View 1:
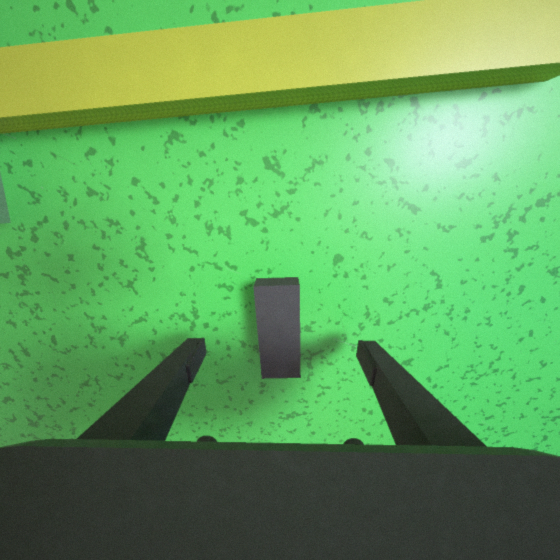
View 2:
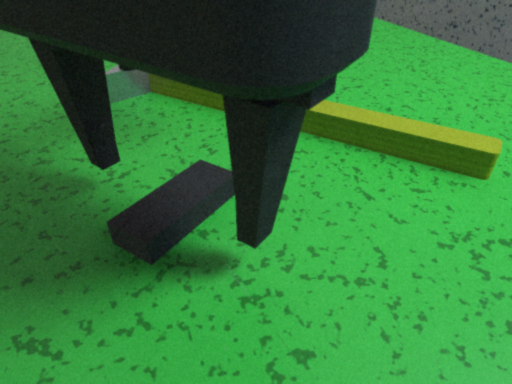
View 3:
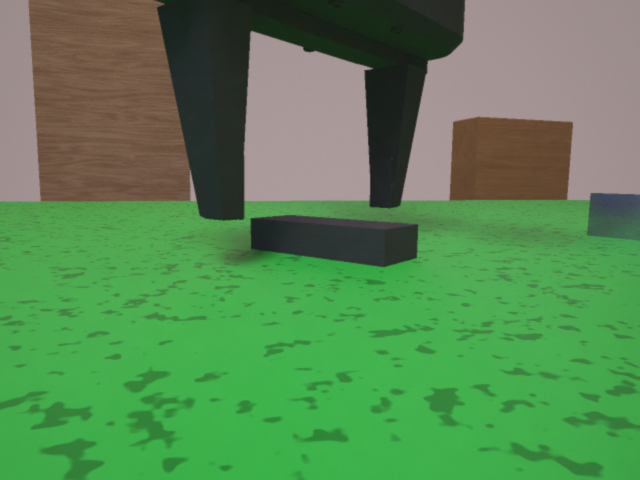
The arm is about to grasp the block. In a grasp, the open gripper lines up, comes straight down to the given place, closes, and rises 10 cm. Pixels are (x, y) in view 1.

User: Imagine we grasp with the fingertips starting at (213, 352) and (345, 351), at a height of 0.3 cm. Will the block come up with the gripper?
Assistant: Yes.
